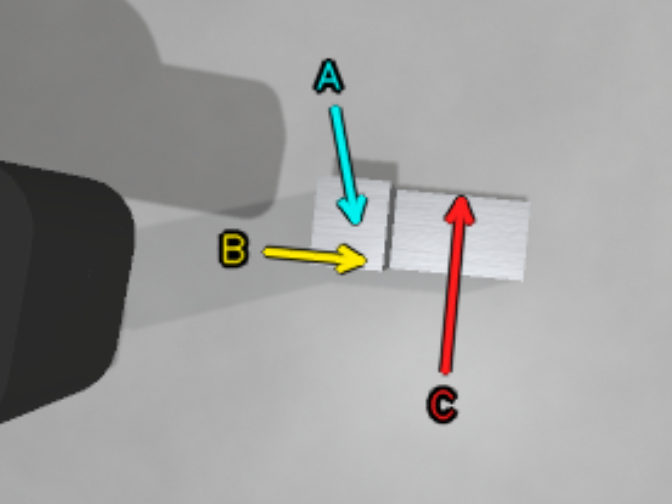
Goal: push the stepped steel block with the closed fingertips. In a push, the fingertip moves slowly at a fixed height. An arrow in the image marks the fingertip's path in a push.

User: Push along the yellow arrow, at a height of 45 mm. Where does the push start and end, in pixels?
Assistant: From [267, 251] to [360, 260]

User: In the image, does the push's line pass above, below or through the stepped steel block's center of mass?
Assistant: Below it

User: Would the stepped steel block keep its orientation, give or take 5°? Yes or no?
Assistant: No
